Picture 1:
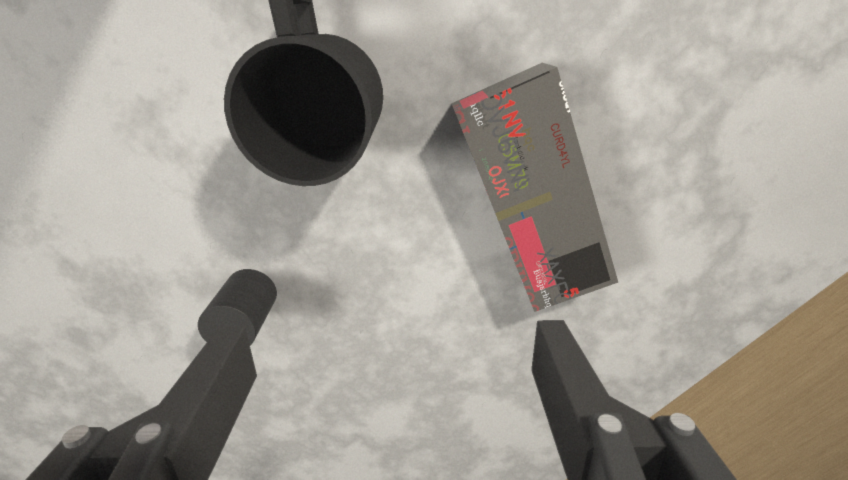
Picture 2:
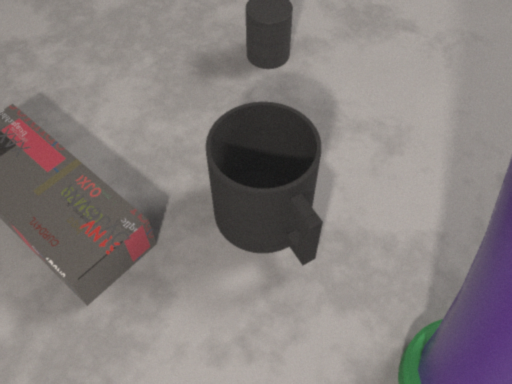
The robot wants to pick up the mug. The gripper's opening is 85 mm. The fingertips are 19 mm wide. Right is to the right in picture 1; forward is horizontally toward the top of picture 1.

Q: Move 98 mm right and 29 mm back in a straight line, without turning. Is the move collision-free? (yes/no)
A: yes
